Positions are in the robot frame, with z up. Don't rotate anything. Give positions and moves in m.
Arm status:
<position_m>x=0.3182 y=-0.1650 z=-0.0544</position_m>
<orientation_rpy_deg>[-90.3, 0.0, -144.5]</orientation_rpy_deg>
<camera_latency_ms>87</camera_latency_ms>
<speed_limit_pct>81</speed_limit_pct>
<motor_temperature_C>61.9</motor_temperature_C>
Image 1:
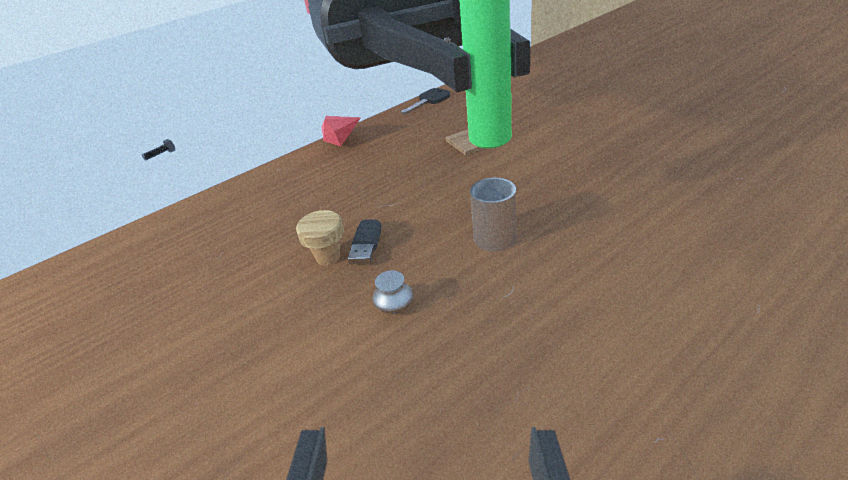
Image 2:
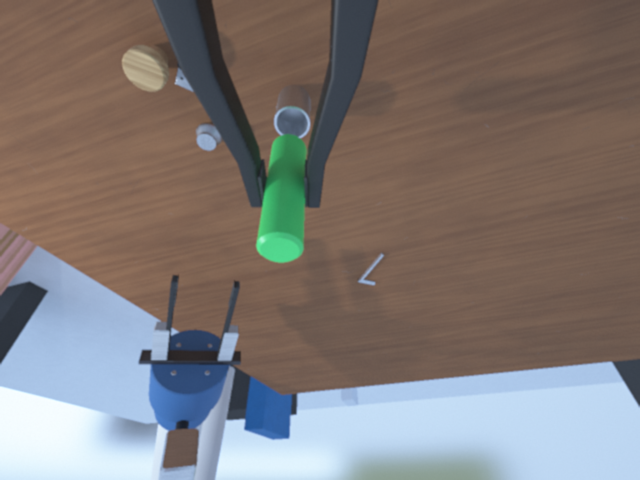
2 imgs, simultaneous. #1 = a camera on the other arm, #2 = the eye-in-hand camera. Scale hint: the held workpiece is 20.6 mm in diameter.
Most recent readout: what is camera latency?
87 ms
